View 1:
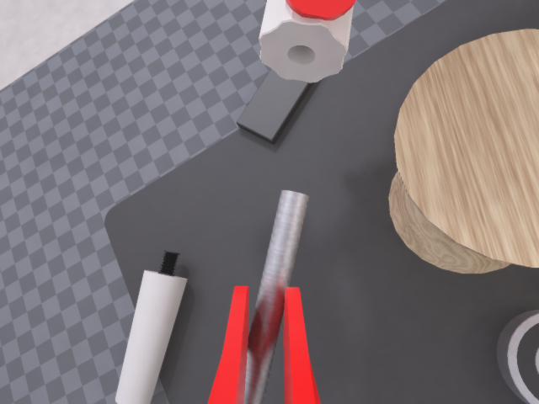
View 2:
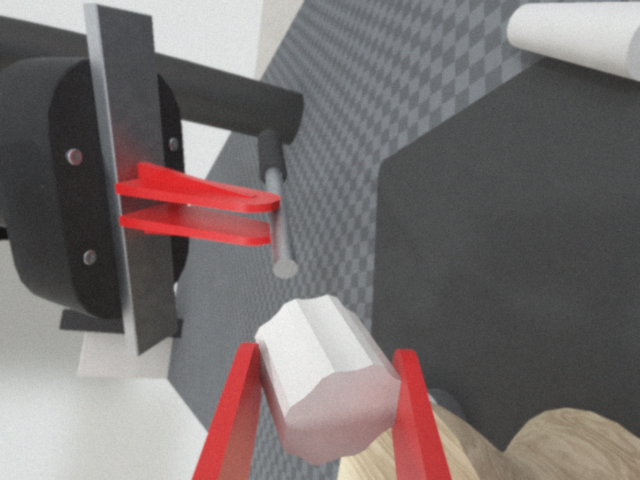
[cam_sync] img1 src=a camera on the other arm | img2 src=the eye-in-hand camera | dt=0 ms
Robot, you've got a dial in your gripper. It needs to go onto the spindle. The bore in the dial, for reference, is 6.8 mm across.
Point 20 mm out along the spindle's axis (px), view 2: (291,318)
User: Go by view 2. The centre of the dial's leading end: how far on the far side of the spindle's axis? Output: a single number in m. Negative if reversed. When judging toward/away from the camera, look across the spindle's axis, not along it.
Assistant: -0.0054
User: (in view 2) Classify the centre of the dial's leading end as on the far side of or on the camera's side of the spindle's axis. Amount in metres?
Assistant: 0.0054 m to the camera's side
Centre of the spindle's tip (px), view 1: (295,193)
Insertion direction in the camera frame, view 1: [-0.22, 0.97, -0.07]
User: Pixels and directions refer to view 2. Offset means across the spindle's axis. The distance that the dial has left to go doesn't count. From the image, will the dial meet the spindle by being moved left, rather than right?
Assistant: Yes
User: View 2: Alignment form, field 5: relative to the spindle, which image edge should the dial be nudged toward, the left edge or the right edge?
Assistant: Left edge
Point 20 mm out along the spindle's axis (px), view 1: (313,110)
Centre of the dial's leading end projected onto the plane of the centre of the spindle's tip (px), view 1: (271,189)
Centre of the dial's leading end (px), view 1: (301,55)
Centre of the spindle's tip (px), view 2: (285,268)
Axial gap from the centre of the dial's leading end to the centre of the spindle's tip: 0.0332 m
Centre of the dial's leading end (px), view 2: (306,340)
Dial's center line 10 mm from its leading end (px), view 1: (307,22)
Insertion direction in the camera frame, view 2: [-0.12, -0.52, 0.85]
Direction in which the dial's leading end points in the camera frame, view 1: [-0.17, 0.94, -0.28]
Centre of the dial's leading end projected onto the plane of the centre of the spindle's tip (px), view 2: (292,250)
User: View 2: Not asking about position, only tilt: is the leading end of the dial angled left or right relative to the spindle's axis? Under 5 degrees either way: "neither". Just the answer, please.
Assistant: Left
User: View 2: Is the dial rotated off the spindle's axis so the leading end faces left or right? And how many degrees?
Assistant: 13 degrees left
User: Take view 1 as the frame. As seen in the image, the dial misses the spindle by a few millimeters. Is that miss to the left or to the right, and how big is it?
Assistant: To the left, 5.7 mm
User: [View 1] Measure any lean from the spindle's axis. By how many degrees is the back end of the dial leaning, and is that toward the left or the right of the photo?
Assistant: 3°, toward the left.
